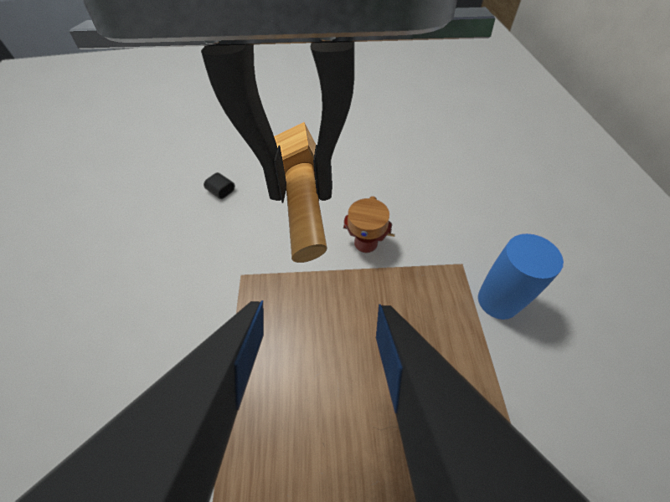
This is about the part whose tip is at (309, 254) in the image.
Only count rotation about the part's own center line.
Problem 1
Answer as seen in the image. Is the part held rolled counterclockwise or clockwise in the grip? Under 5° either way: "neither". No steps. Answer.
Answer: counterclockwise

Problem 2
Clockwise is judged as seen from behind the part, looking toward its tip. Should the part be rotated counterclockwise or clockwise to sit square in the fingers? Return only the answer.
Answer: counterclockwise

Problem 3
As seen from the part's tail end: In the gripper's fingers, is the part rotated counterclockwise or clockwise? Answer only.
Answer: clockwise

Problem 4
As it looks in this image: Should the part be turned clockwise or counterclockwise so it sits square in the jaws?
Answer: clockwise
